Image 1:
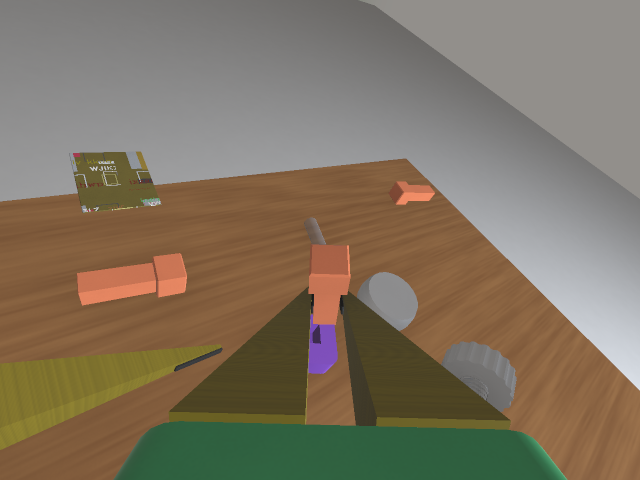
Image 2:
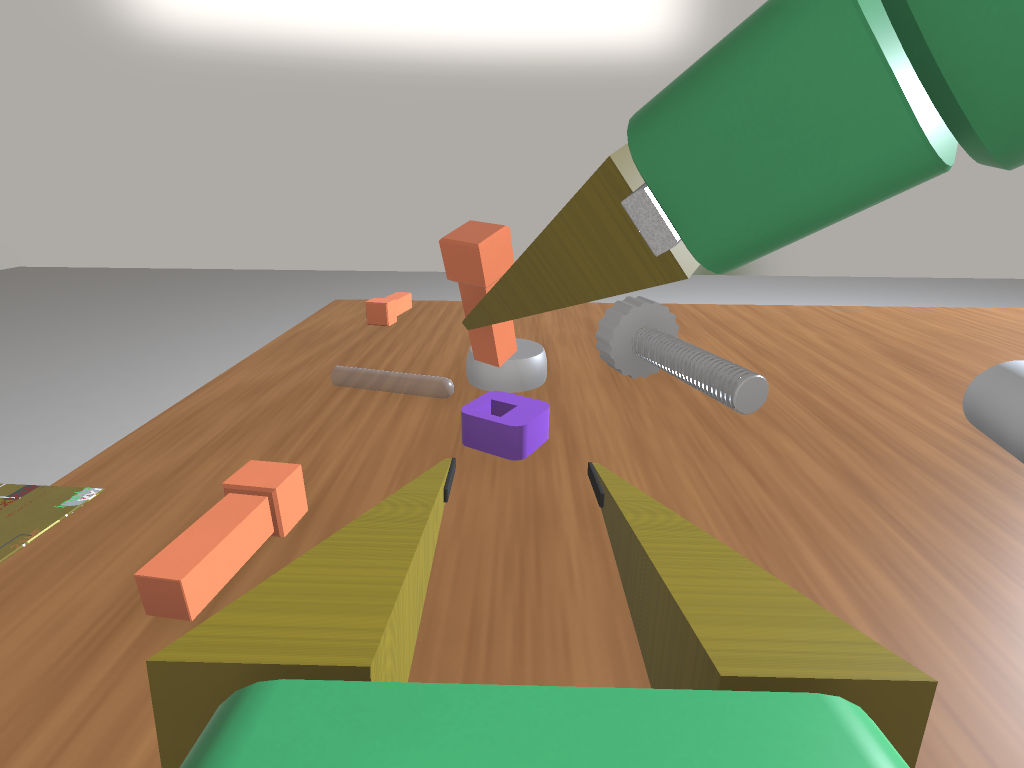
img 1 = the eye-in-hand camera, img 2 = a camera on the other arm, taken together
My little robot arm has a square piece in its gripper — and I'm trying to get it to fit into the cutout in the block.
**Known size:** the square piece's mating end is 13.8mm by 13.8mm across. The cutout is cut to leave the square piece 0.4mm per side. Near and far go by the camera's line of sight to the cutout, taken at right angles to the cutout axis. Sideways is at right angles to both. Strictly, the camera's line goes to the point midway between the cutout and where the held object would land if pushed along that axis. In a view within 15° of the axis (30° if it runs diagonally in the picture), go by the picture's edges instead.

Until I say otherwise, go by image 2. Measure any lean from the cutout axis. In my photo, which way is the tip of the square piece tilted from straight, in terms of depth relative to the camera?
Away from the camera
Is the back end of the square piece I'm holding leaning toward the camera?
Yes.
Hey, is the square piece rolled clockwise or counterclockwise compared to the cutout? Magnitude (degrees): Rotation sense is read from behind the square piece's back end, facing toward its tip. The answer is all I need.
Clockwise, 4°
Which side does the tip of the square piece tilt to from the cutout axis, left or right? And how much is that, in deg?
Right, 8°
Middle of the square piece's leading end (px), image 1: (324, 314)
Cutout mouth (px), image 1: (310, 332)
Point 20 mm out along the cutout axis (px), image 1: (320, 318)
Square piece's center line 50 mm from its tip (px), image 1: (328, 268)
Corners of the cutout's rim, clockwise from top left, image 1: (299, 321), (319, 323), (320, 343), (299, 341)
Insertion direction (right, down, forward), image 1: [-0.35, 0.64, 0.69]
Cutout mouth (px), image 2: (495, 407)
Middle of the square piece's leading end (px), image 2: (495, 355)
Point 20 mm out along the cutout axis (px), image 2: (495, 366)
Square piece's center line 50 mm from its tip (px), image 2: (477, 250)
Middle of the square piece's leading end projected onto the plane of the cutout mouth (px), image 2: (496, 406)
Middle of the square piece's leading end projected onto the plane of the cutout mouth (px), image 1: (311, 332)
